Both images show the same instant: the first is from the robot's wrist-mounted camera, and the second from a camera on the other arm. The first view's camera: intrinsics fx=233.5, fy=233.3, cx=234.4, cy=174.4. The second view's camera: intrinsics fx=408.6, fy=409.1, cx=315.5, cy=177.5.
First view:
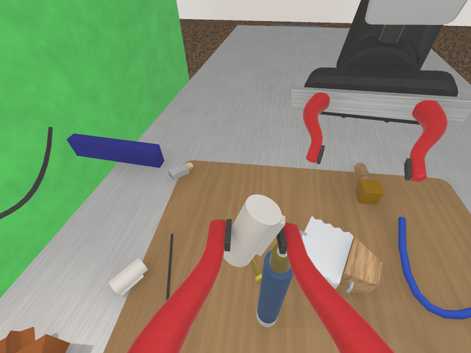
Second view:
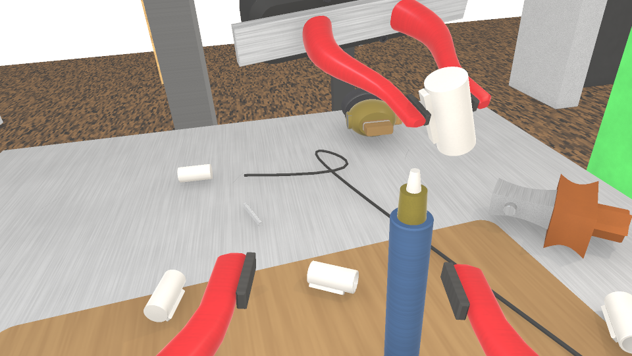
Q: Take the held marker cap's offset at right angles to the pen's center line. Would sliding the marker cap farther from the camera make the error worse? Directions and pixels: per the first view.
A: No
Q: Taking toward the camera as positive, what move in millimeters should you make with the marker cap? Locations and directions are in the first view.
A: -10.1 mm
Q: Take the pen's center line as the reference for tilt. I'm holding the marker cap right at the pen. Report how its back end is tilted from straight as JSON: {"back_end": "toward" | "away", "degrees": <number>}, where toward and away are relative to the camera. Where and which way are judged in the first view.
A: {"back_end": "away", "degrees": 9}
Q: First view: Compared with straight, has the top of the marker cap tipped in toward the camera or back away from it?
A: It has tipped 9 degrees back away from the camera.
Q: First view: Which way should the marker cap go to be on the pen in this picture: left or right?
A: right
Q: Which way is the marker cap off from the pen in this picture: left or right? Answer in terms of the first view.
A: left
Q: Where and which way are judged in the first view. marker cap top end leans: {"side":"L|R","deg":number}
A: {"side":"R","deg":20}
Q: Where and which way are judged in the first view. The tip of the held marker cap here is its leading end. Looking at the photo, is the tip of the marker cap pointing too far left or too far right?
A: It's pointing too far left.
